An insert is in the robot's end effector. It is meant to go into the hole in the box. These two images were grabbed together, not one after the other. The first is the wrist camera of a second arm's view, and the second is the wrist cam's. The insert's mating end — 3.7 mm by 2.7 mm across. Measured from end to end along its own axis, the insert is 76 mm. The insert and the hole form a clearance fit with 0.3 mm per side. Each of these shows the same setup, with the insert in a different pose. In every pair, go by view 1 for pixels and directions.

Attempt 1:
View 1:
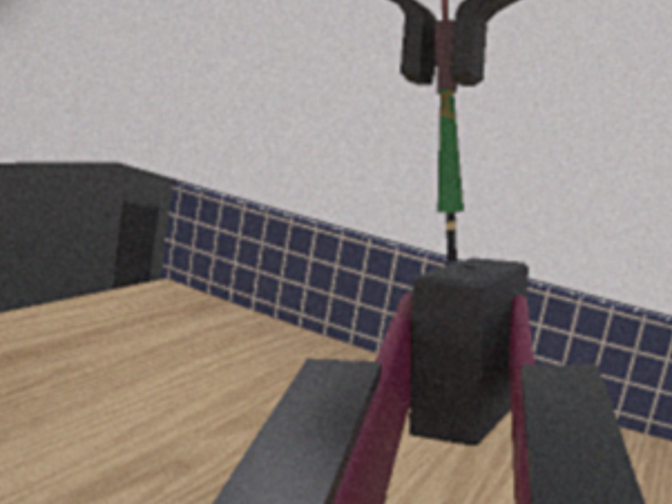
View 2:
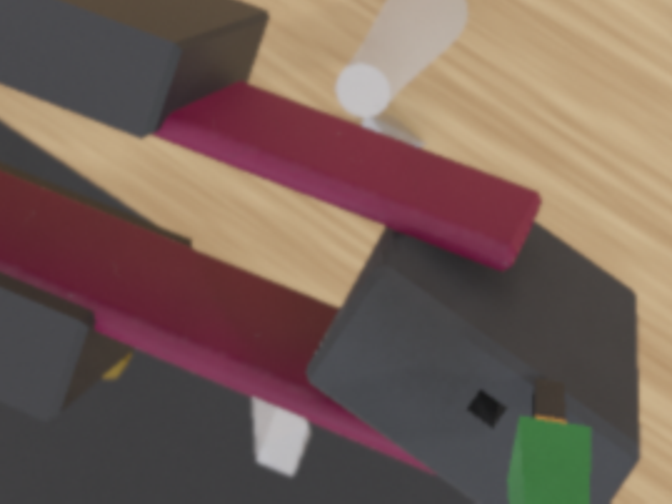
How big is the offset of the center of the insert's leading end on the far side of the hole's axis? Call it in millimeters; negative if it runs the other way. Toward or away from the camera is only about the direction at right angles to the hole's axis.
+7.0
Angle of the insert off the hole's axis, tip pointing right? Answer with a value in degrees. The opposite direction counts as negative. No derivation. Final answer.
+5
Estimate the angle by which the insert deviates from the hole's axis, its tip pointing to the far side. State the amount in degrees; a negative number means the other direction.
-4
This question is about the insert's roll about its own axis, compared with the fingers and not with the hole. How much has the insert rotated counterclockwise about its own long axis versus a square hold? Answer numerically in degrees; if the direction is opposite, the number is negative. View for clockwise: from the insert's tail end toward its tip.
+23
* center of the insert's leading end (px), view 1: (452, 261)

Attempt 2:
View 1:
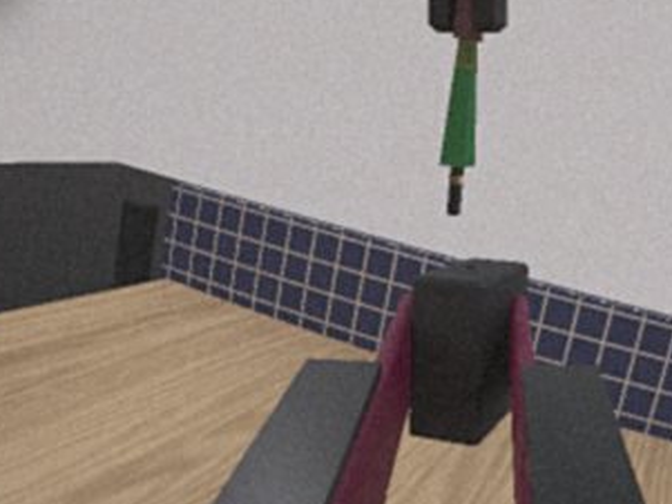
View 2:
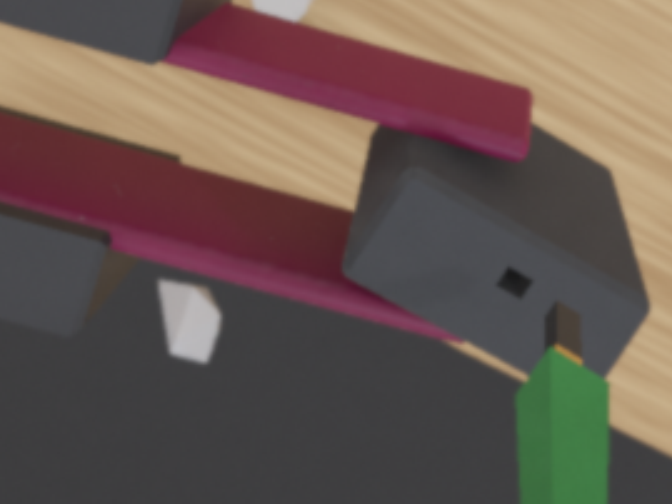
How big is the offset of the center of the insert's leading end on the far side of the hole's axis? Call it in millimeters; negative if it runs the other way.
+4.5
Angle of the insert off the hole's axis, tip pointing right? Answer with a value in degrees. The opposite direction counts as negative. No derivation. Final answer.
-2
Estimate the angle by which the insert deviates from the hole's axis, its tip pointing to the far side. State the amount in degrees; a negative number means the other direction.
+5
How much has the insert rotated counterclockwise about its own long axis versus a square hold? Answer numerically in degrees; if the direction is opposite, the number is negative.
0
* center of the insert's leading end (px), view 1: (453, 215)

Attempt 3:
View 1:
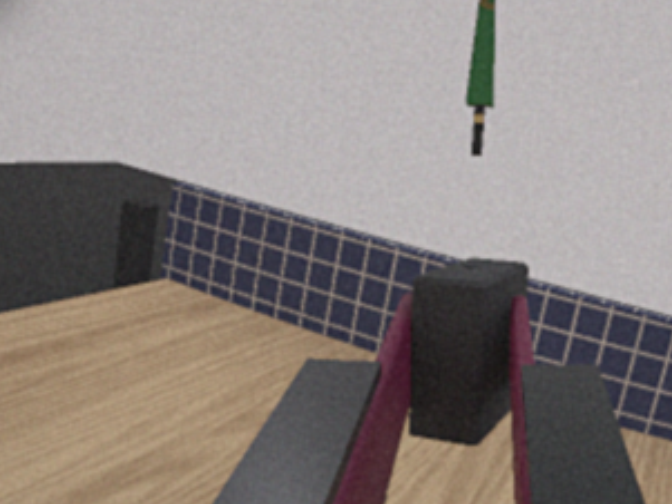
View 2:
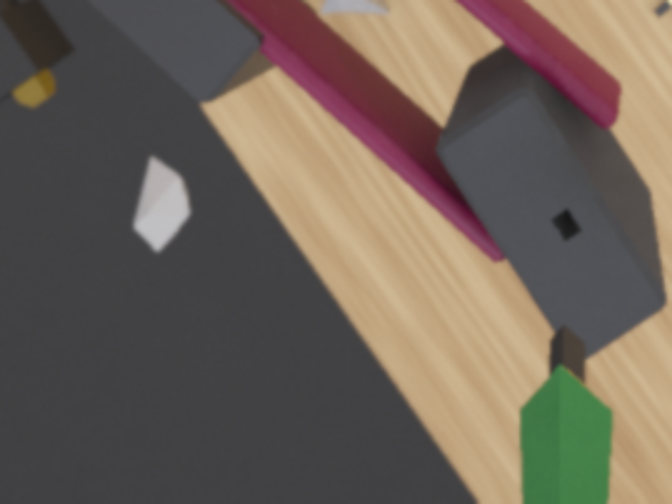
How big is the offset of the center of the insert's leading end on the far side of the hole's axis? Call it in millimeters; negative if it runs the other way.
+1.4
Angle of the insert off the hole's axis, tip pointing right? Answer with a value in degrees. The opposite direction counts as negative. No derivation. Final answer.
-1
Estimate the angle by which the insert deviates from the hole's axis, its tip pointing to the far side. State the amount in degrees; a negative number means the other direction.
-2
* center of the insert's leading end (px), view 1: (476, 155)

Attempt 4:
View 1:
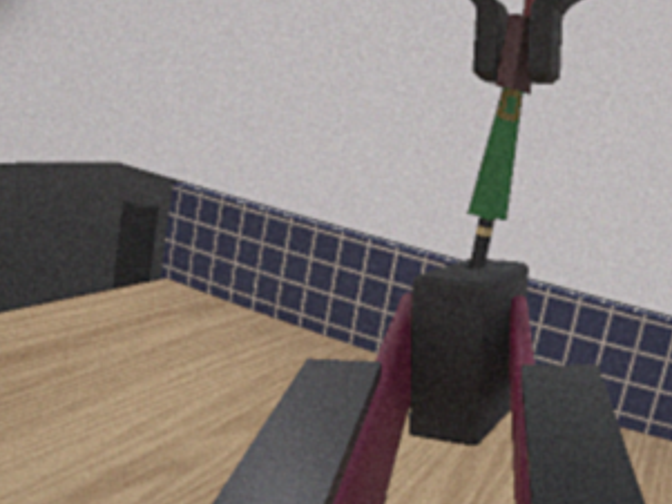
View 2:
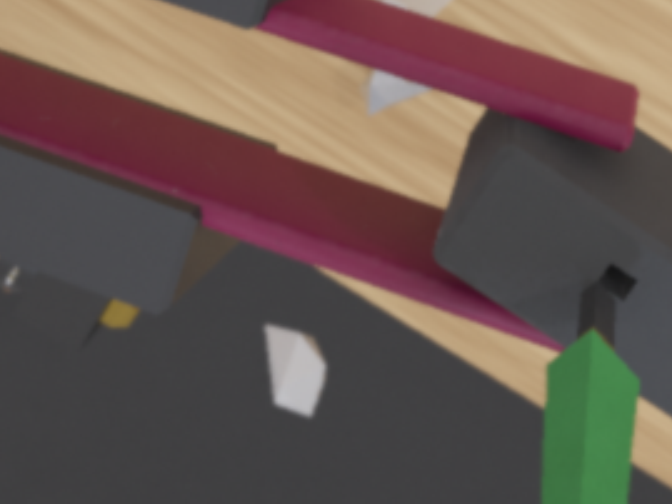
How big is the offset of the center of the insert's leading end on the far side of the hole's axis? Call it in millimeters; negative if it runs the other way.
-1.9
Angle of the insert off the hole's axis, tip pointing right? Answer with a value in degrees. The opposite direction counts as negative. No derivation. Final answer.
-9
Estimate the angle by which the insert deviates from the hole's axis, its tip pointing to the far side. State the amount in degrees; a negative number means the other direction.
+1
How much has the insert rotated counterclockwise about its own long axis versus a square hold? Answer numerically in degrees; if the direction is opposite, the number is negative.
-15
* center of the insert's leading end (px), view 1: (477, 266)

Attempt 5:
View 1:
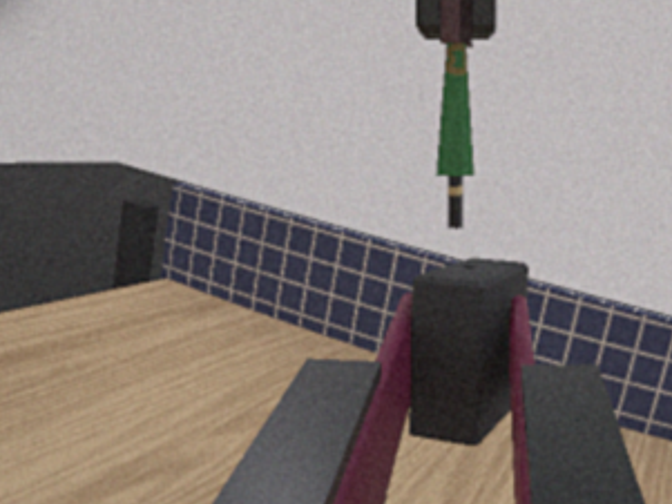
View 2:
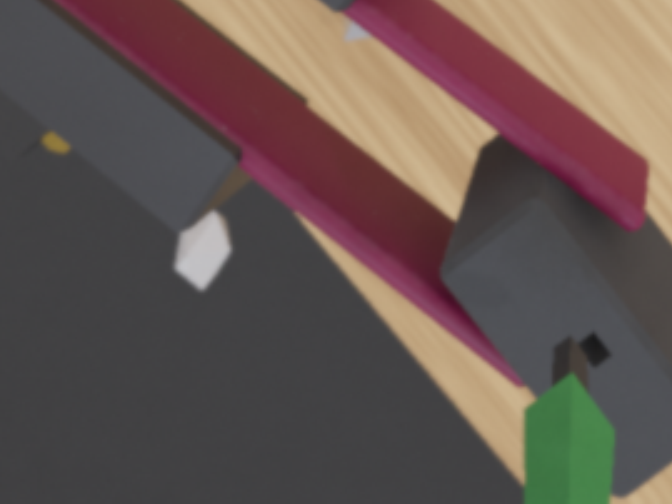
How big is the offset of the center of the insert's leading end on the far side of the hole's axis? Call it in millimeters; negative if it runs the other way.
-5.9
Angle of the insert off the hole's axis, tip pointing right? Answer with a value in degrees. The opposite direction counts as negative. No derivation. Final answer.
+2
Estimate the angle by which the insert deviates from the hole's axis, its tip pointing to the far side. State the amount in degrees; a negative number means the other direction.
0
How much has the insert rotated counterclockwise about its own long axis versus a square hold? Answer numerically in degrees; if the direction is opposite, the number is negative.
-20
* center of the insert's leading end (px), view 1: (455, 228)
